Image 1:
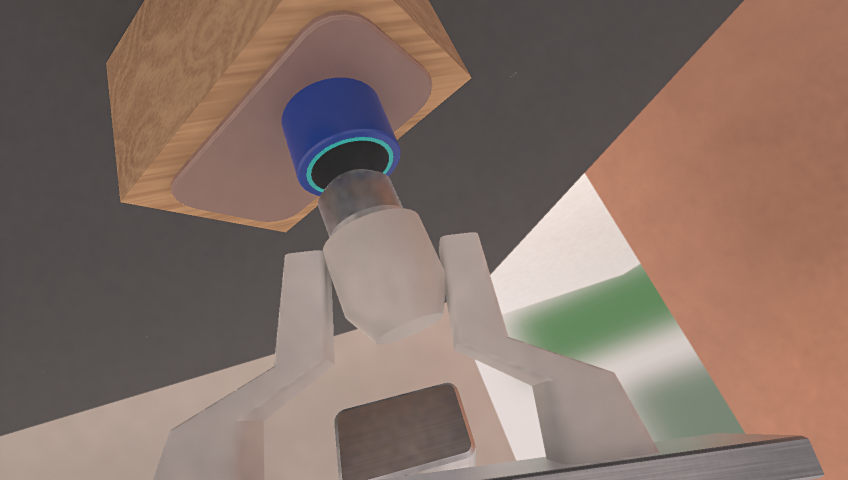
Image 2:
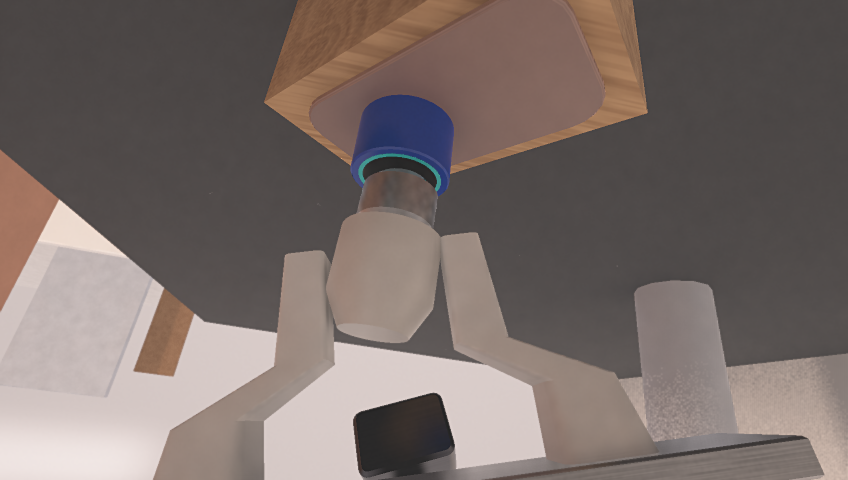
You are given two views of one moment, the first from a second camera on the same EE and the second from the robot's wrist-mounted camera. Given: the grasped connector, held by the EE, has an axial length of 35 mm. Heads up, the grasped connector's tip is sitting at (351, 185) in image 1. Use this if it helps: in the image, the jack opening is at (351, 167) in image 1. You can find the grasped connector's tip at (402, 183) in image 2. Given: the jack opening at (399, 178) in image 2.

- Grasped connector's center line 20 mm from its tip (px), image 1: (382, 261)
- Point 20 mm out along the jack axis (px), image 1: (378, 244)
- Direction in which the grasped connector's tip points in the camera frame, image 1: [-0.38, -0.86, 0.35]
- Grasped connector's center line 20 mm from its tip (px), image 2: (386, 262)
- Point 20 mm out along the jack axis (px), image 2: (388, 254)
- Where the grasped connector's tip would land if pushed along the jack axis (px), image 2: (404, 173)
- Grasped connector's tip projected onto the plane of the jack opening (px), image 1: (348, 175)

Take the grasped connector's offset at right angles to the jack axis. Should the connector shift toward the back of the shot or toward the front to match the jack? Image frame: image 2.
Toward the back

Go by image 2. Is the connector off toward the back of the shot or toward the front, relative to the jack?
Toward the front

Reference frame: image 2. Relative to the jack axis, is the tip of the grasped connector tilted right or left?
Right

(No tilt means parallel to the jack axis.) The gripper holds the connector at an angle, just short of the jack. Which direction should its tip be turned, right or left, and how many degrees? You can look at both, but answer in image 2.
Left, 2 degrees

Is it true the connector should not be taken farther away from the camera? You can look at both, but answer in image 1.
Yes

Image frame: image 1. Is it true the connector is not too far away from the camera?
No
